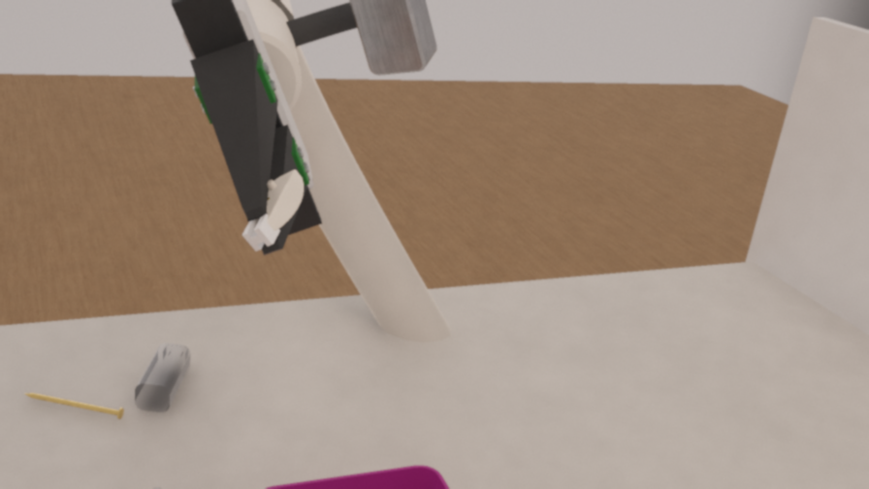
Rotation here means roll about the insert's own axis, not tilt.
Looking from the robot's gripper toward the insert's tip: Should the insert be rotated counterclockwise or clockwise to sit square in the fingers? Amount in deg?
17° counterclockwise
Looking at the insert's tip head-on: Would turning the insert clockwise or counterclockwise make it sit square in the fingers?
clockwise
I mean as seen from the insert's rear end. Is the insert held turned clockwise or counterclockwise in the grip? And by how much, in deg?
17° clockwise
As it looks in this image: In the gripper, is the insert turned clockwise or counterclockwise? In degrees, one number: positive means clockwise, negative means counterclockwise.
-17
